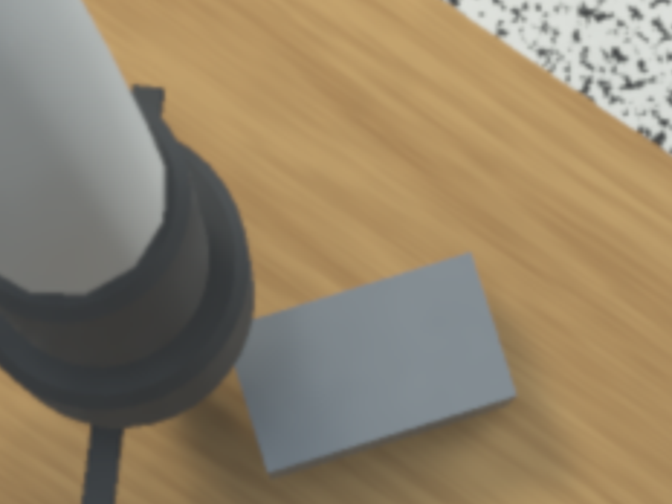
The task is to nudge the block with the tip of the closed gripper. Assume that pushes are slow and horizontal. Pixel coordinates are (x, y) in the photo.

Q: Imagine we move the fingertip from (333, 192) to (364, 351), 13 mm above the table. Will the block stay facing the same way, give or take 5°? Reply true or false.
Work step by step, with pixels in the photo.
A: In the photo, it goes mostly down.
The center of mass is at (368, 368).
The push's line passes through the center of mass.
Pushing down, through the center of mass, slides it with almost no turn.
Answer: true
